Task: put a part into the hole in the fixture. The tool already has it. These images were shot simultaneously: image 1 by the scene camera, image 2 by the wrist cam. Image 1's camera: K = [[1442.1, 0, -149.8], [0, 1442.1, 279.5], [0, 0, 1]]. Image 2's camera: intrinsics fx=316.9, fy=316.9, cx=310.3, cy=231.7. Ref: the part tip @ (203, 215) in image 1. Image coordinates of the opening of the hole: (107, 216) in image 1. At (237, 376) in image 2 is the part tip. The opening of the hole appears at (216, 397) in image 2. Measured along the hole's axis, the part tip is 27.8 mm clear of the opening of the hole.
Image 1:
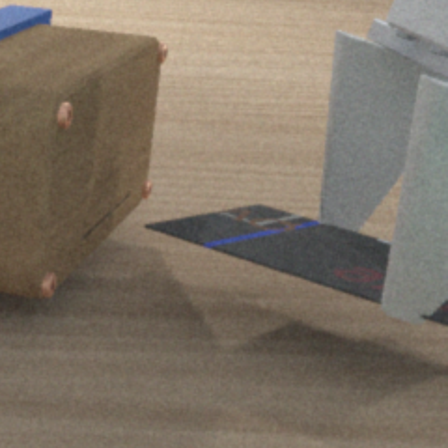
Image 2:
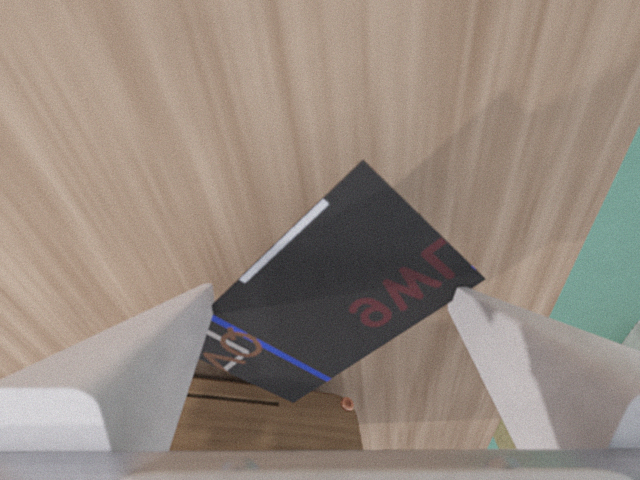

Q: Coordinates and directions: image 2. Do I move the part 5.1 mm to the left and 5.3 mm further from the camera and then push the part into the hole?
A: Not yet. Tilt the part's tail end 24 degrees to the left and 5 degrees nearer to the camera, pivoting on its tip. Roll it 3 degrees anticlockwise, as seen from its tail end. Then make that move, and push it straight in.
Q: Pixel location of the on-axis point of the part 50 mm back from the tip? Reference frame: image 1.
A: (366, 265)
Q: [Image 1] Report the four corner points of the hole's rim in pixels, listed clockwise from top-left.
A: (83, 237), (130, 193), (129, 197), (82, 242)
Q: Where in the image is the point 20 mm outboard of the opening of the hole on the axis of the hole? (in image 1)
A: (176, 227)
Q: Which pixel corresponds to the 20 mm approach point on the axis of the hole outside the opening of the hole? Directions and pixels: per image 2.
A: (224, 371)
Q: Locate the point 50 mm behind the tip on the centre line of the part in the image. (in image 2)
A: (334, 301)
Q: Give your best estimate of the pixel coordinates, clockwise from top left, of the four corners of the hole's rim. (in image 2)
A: (150, 388), (277, 401), (277, 405), (149, 392)
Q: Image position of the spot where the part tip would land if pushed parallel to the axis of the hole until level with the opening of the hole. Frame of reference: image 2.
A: (224, 412)
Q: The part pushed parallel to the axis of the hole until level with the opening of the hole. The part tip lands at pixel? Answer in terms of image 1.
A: (106, 199)
